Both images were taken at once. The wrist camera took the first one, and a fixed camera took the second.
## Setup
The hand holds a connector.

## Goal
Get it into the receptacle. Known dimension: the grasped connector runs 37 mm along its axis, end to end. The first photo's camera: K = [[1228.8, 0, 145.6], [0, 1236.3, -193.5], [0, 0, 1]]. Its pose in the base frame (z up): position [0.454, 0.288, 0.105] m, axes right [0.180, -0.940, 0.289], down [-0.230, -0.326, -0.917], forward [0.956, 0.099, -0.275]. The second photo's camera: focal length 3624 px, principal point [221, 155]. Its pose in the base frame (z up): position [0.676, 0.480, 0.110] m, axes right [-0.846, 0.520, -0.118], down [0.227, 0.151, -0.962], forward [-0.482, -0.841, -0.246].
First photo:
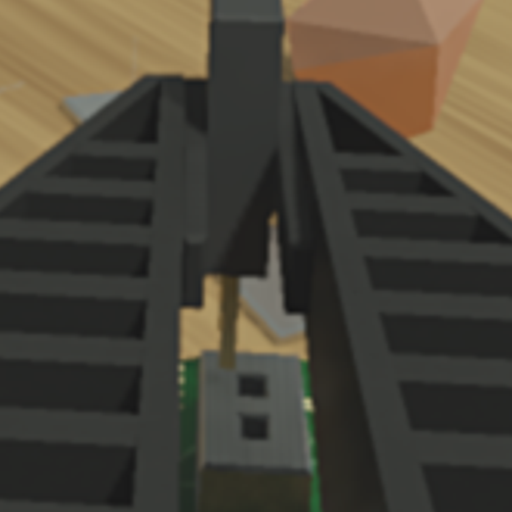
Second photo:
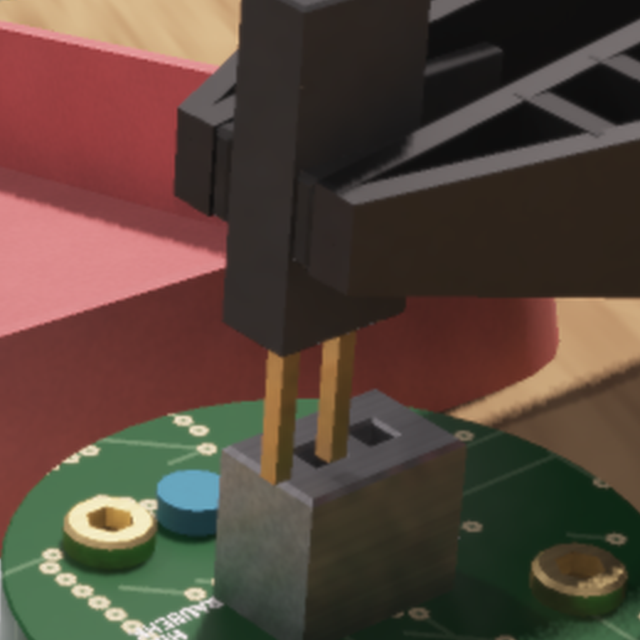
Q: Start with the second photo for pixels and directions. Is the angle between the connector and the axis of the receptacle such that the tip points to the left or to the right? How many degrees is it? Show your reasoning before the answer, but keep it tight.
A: Tip at [303, 466]
30 mm back along its center line: [331, 70]
If it were straight, that would be at [331, 70]
The difference has a component of 0.0 px to the left
At about 15.32 px/mm, that's 0.0 / 15.32 = 0.0 mm
Its back end leans asin(0.0 / 30) = 0° that way
=> 0 degrees
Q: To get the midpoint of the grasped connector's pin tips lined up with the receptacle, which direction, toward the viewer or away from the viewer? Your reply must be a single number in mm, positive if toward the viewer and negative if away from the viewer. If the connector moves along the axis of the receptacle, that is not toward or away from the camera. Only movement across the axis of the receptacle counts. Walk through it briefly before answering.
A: The second photo: tip at [303, 466], receptacle at [345, 442]
The first photo: tip at [226, 344], receptacle at [253, 405]
Let g be the gap along the axis, d the offset away from the second photo's camera, and s the offset to the right in the second photo
s ≈ -2.8 mm
In the second photo it looks -1.9 mm out along the axis: 0.86 g + 0.5 d = -1.9
In the first photo it looks 4.9 mm out along the axis: 0.75 g - 0.41 d - 0.52 s = 4.9
Solving: g = 1.3 mm, d = -6.0 mm
=> -6.0
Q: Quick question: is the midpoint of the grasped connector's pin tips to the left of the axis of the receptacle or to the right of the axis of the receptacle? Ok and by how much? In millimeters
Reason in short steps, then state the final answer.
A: Tip at [303, 466], receptacle at [345, 442]
Gap along the axis ≈ 1.3 mm
Pushed straight in, it lands at [302, 483]
Its miss has a component of 39.7 px to the left
Scale that way ≈ 14.33 px/mm
Offset = 39.7 / 14.33 = 2.8 mm
=> Left, 2.8 mm
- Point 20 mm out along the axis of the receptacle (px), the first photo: [266, 214]
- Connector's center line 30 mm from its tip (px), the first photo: [242, 61]
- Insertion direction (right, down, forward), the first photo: [-0.03, 0.96, 0.28]
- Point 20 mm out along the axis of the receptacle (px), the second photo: [364, 188]
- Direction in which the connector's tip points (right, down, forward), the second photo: [-0.05, 0.90, 0.43]
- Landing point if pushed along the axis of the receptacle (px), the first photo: [225, 356]
